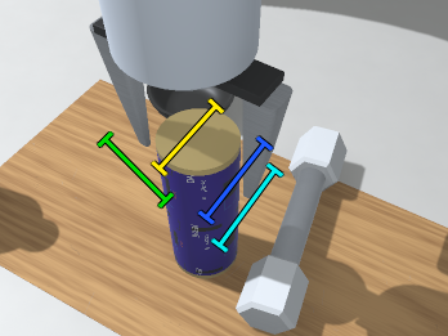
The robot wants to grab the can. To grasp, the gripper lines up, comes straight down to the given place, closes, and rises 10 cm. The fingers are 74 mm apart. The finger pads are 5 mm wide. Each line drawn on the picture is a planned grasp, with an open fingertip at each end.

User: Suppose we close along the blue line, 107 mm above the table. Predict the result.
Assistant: It slips out as the fingers close.
